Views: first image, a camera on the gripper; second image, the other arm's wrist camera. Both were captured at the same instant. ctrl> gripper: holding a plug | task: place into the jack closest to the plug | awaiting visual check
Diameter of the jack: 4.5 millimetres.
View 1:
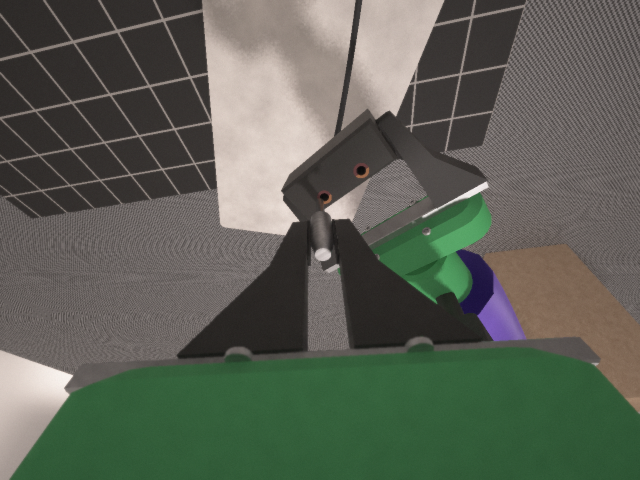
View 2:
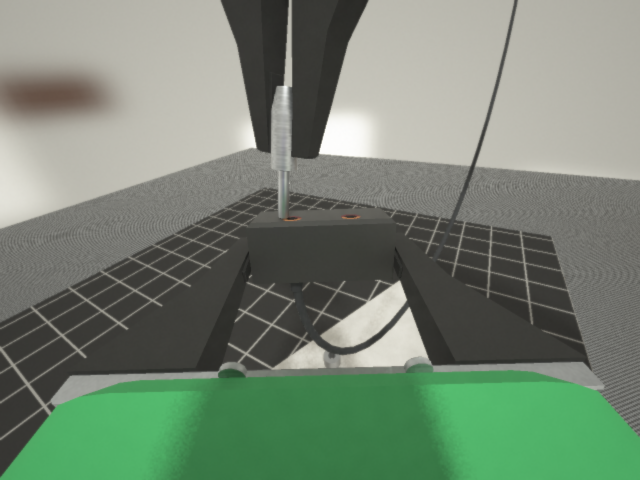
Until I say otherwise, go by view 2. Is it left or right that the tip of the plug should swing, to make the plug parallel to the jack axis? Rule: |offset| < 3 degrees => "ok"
right

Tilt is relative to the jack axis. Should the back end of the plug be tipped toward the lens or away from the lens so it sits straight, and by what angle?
Away from the lens, 5°
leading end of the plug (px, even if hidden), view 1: (319, 201)
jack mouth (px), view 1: (324, 197)
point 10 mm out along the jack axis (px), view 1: (322, 207)
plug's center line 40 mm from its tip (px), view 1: (322, 250)
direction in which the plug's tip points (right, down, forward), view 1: [-0.03, -0.58, 0.82]
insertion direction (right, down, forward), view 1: [0.11, -0.58, 0.81]
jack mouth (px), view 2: (291, 218)
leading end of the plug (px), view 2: (283, 218)
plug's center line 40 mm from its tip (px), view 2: (286, 96)
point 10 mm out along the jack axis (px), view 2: (290, 191)
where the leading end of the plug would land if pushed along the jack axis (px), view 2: (283, 219)
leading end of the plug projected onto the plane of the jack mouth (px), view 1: (320, 201)
